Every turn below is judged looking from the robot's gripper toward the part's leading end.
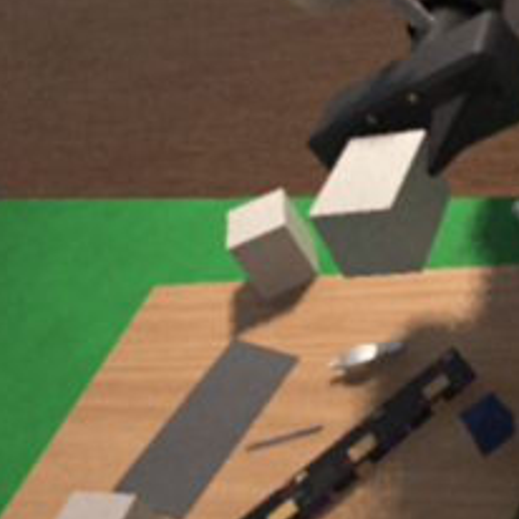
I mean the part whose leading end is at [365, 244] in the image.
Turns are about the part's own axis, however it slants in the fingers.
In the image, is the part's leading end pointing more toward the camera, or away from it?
toward
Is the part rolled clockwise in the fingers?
no
